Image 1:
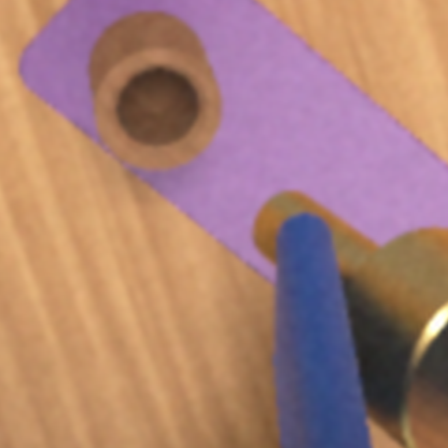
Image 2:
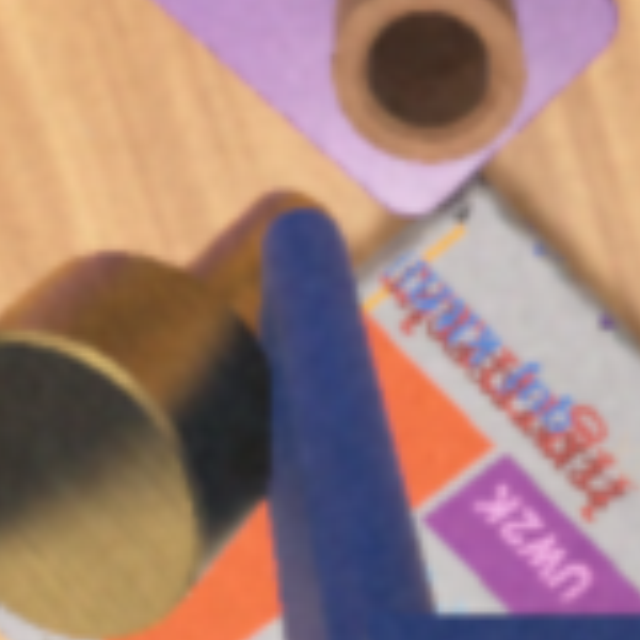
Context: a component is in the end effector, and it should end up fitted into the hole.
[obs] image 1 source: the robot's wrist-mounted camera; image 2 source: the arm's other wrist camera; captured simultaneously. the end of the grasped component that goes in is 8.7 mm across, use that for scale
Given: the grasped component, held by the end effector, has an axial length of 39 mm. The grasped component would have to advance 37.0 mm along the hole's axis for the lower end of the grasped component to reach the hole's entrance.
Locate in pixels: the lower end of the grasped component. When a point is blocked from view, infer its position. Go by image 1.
(282, 223)

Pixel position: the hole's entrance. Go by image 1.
(158, 110)

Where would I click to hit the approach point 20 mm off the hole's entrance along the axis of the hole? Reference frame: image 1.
(173, 168)

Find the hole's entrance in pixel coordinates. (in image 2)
(428, 73)

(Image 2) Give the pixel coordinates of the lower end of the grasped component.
(296, 240)

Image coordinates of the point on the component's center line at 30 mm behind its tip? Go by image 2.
(116, 424)

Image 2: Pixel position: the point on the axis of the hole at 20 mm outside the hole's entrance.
(434, 158)

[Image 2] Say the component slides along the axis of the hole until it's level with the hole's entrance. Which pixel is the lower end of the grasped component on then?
(309, 70)

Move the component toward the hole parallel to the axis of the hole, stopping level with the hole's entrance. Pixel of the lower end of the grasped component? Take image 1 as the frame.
(236, 106)

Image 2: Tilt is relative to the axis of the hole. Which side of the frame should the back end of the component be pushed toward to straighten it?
Right

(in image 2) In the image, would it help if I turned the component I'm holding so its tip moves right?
No
